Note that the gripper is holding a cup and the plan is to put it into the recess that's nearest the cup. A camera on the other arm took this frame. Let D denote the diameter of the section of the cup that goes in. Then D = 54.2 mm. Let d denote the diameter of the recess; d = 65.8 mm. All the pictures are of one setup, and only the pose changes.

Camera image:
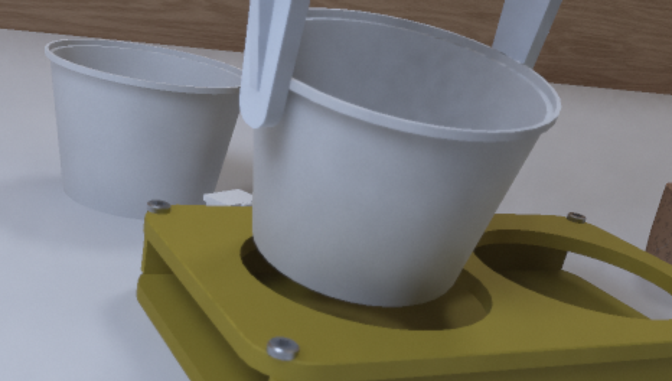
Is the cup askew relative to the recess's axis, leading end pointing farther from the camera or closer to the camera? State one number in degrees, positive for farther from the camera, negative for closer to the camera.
10
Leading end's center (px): (355, 245)

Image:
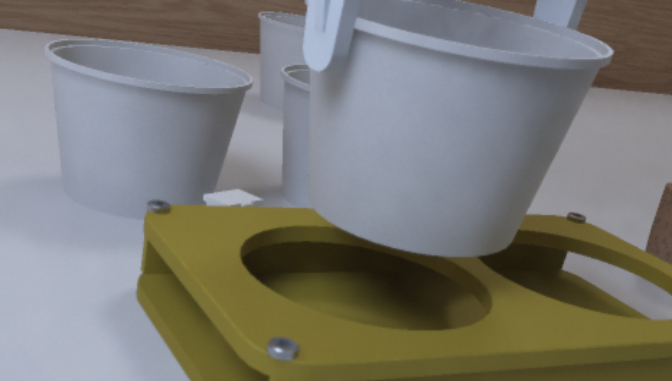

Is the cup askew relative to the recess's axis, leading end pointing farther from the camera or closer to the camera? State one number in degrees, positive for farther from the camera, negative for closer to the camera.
3
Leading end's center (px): (410, 211)

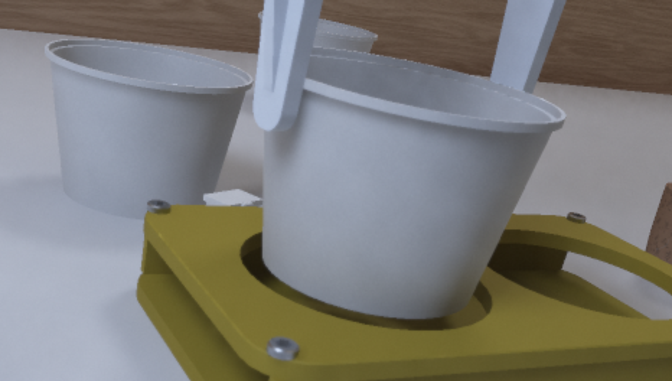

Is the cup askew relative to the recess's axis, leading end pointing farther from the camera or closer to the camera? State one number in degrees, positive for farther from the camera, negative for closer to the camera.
0
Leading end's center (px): (366, 271)

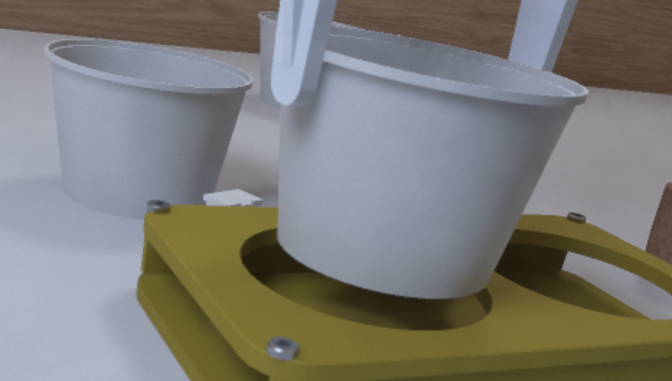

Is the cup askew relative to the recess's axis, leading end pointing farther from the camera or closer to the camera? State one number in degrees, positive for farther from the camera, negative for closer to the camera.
0
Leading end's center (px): (382, 253)

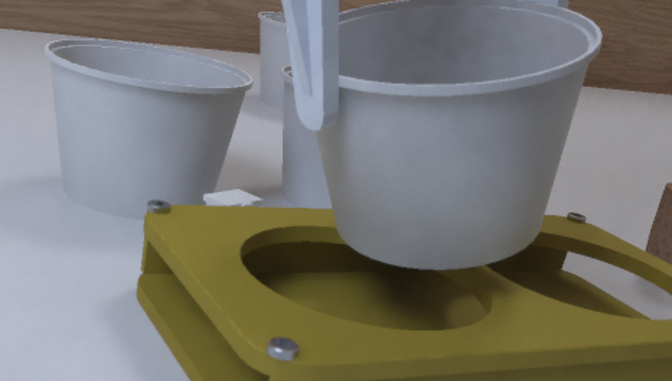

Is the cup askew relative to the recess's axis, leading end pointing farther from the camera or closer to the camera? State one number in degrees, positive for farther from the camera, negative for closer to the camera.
12
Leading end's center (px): (436, 218)

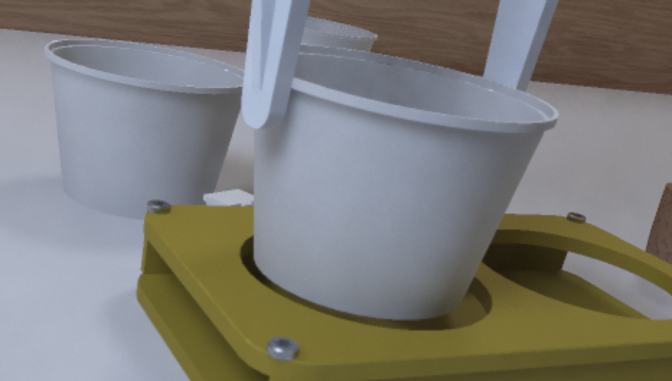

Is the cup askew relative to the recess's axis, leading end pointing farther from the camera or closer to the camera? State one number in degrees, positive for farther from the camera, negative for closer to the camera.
0
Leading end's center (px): (358, 271)

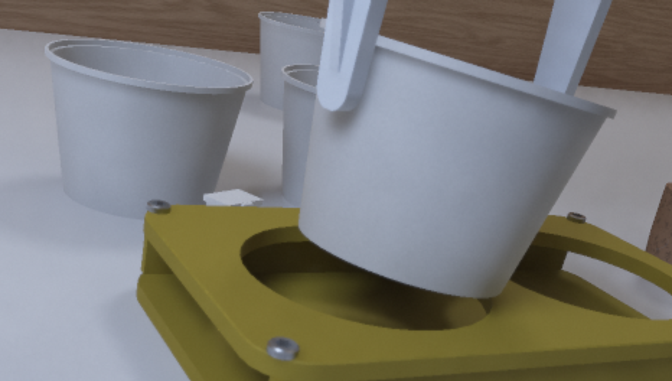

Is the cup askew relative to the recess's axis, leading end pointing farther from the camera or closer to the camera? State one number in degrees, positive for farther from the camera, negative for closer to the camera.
-6
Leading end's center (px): (399, 254)

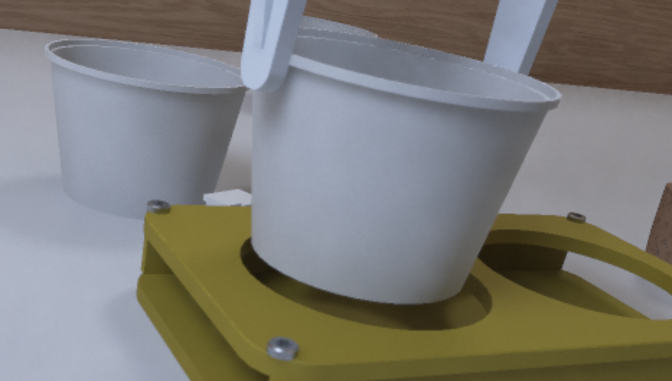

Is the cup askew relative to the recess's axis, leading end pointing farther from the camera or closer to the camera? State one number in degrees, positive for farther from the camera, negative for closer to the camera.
0
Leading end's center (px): (357, 257)
